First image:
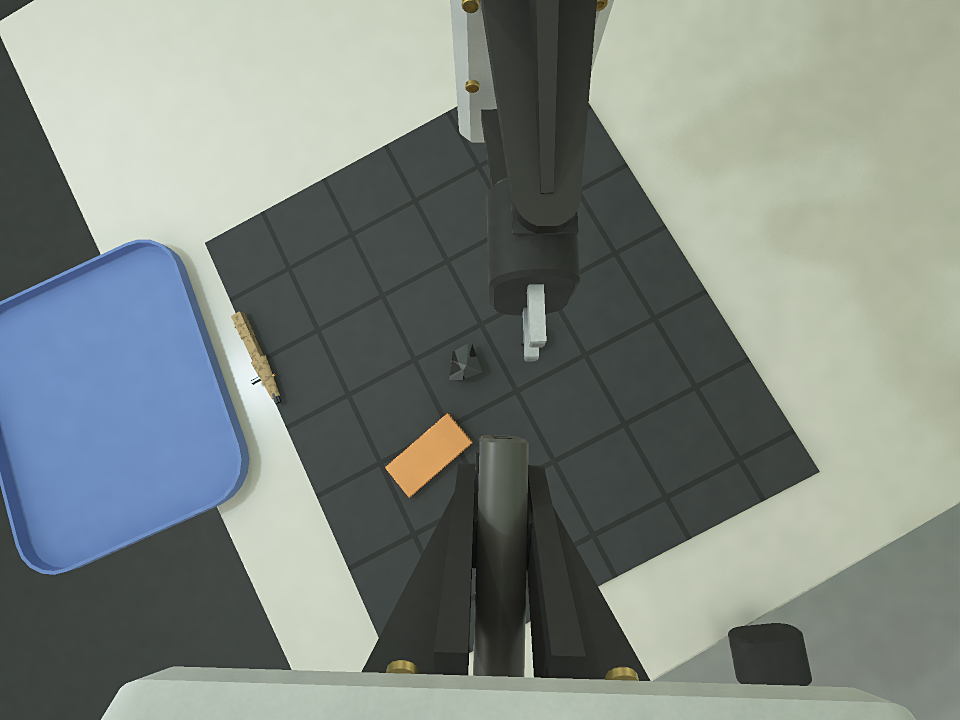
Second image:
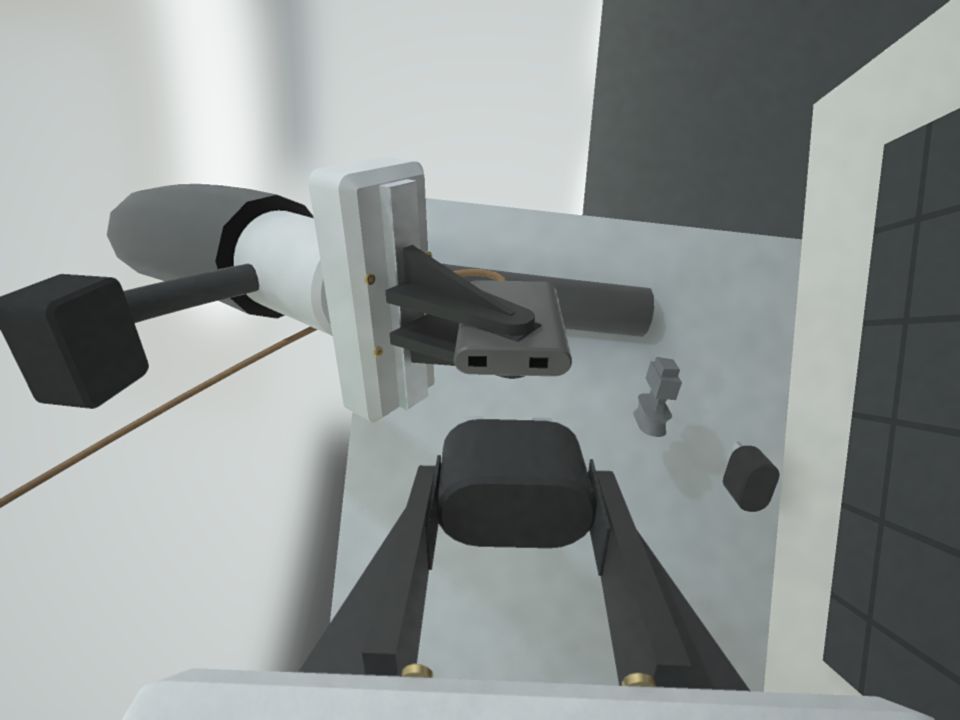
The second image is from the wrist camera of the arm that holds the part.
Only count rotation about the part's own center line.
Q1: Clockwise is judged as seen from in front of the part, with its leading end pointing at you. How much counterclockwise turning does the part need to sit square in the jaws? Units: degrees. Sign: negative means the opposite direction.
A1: -1.8
